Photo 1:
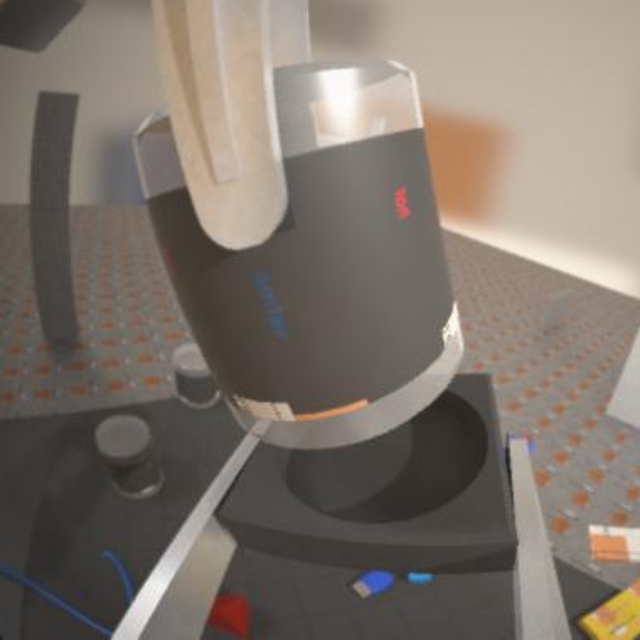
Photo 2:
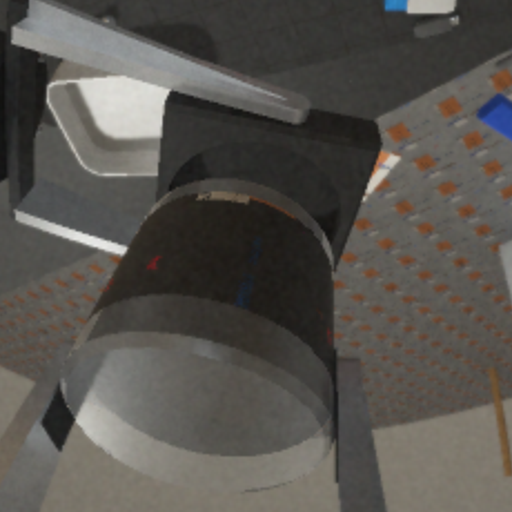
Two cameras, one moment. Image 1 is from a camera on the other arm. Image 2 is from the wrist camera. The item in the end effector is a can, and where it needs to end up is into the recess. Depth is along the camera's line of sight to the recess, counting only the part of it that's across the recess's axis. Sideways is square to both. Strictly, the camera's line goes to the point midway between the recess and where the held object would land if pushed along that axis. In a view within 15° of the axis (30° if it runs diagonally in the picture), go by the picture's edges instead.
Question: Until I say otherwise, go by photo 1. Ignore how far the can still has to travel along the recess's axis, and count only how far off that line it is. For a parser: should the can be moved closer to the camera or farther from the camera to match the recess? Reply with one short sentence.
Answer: It should be moved farther from the camera.
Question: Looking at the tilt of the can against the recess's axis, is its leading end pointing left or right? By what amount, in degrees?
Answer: 9° right
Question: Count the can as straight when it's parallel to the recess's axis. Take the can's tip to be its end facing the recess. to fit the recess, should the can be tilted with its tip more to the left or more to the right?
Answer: left
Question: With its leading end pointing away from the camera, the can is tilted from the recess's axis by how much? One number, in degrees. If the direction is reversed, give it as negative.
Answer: 2
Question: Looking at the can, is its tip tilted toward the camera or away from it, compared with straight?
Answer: away
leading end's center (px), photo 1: (344, 365)
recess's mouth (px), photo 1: (379, 437)
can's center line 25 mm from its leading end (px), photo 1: (311, 267)
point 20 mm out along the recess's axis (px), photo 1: (368, 379)
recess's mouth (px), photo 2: (252, 215)
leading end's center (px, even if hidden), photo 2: (234, 261)
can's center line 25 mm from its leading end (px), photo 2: (219, 319)
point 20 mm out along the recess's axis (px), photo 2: (248, 257)
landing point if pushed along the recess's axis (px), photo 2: (243, 204)
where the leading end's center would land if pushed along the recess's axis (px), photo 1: (361, 446)
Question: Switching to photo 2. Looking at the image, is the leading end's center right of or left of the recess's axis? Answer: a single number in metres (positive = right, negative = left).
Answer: -0.004
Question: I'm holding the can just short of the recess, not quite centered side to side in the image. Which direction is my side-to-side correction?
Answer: Rightward.
